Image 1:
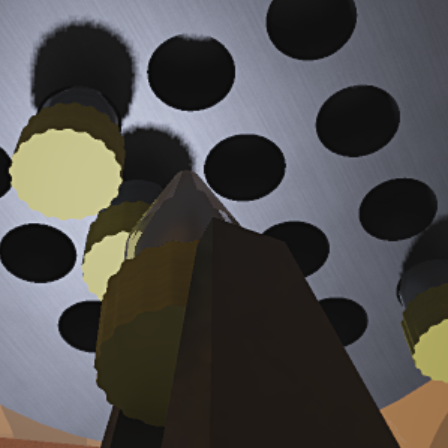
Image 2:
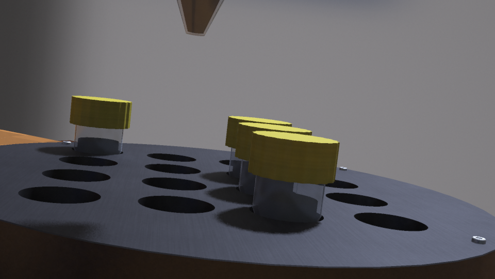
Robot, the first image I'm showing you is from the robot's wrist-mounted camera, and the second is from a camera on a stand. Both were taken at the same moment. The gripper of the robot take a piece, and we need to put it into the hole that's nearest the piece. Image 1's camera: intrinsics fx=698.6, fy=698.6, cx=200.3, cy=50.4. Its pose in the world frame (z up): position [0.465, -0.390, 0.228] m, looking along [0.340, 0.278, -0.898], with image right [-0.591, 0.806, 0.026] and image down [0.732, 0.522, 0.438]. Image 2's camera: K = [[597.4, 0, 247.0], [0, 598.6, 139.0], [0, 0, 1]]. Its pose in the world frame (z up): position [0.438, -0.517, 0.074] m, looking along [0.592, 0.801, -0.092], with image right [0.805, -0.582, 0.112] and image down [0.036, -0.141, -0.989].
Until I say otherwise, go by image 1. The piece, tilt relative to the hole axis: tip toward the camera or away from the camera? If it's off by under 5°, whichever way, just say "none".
none

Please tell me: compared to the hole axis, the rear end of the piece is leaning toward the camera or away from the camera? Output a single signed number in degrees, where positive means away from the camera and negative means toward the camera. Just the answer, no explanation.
2

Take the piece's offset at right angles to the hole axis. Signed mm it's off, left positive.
2 mm

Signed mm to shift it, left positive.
-2 mm

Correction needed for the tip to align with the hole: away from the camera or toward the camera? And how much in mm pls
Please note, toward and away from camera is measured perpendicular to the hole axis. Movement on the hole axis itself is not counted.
4 mm away

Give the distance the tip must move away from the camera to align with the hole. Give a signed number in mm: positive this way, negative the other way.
4
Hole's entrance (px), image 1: (191, 73)
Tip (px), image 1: (186, 181)
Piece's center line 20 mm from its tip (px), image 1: (187, 239)
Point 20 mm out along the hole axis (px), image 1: (192, 104)
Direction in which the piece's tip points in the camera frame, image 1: [-0.02, -0.47, 0.88]
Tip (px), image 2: (195, 34)
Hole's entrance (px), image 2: (176, 204)
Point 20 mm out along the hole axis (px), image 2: (182, 151)
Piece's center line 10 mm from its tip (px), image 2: (198, 6)
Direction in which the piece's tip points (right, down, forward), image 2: [-0.12, 0.99, 0.06]
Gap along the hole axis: 63 mm
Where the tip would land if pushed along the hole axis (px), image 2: (177, 206)
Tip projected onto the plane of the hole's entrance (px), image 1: (185, 63)

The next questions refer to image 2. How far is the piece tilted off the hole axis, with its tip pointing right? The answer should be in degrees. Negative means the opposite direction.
-1
